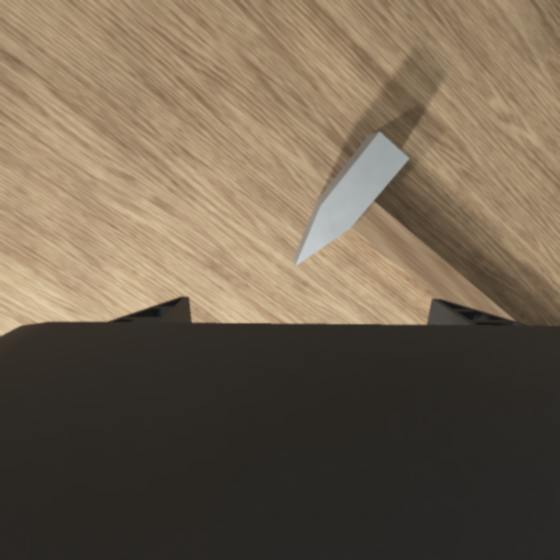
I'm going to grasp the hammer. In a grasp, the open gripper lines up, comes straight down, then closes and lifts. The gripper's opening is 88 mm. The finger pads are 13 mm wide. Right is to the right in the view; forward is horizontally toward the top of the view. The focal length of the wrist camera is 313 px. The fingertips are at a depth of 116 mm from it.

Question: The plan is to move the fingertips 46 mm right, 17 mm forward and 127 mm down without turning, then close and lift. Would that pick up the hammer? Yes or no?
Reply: No

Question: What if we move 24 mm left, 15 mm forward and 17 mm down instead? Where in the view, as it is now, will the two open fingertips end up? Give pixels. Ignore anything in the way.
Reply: (139, 258) and (356, 260)

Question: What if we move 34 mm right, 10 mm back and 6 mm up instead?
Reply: (280, 345) and (525, 348)

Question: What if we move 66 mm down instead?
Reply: (223, 259) and (378, 260)

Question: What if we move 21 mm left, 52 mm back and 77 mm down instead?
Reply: (199, 328) and (332, 329)
